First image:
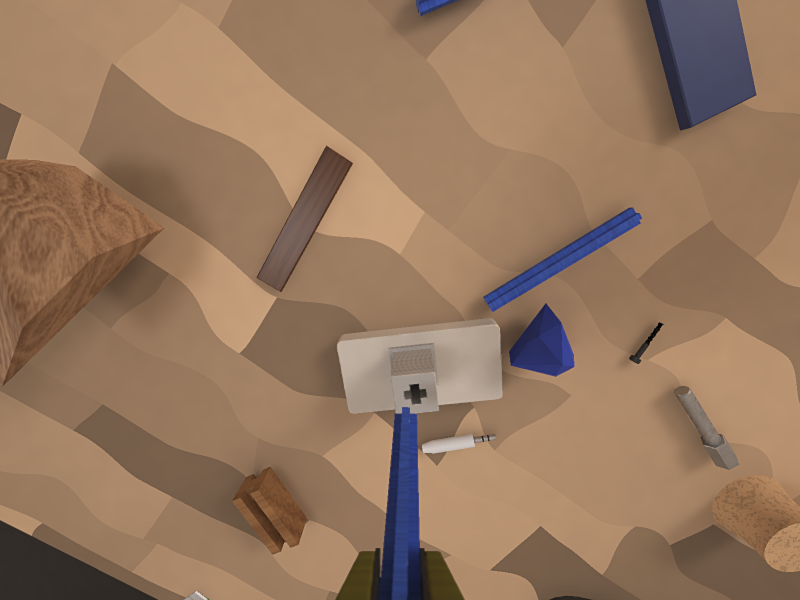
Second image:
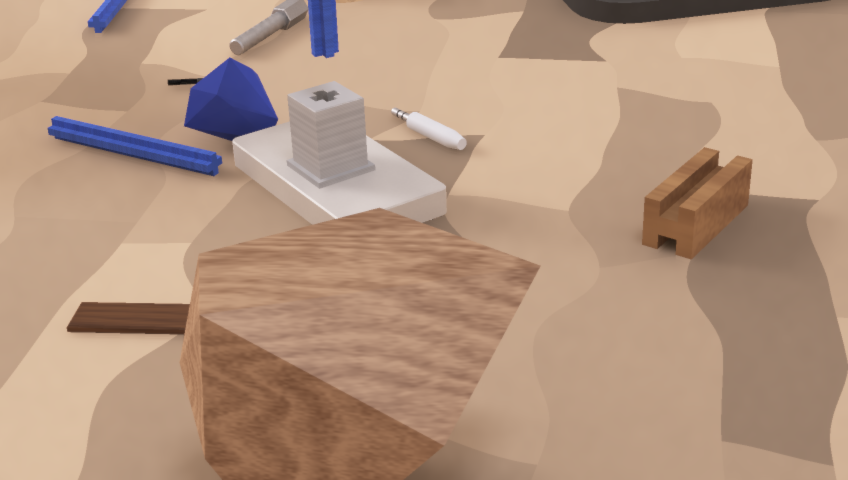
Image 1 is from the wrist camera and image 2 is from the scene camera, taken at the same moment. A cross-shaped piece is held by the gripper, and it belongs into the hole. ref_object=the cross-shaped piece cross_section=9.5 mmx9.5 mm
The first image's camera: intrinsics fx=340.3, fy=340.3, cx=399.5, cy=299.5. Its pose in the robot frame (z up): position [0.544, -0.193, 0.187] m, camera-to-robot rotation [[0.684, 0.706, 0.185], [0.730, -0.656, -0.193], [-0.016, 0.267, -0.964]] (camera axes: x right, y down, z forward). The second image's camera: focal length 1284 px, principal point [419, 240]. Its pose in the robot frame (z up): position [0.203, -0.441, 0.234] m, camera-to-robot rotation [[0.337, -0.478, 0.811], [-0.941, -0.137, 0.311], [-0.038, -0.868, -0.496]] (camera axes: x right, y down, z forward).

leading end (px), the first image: [405, 416]
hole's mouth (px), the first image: [415, 394]
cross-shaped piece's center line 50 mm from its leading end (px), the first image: [402, 522]
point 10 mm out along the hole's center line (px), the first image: [415, 406]
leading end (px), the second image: [325, 53]
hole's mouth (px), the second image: [325, 95]
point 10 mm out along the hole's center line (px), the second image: [323, 70]
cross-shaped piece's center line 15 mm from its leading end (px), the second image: [322, 14]
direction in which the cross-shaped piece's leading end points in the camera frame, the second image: [0.03, 0.86, 0.51]
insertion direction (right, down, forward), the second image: [0.04, 0.87, 0.50]
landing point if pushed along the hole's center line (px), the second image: [328, 99]
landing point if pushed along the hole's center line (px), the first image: [405, 393]
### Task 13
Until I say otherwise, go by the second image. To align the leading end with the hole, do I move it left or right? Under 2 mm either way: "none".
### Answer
none
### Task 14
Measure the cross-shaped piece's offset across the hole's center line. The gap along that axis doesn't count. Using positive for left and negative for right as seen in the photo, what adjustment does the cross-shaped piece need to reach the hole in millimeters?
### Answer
+1 mm
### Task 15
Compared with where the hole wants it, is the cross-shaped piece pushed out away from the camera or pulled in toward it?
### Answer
Pulled in
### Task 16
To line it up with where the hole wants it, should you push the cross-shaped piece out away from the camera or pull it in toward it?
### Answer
Push out
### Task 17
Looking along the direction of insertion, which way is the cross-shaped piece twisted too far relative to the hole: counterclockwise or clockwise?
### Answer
clockwise
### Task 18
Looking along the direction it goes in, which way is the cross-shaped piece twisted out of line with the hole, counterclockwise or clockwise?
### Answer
It's twisted 7° clockwise out of line.
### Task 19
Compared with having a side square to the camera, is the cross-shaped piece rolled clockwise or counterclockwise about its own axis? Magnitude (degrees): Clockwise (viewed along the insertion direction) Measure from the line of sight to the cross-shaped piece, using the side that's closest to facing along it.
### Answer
counterclockwise, 22°
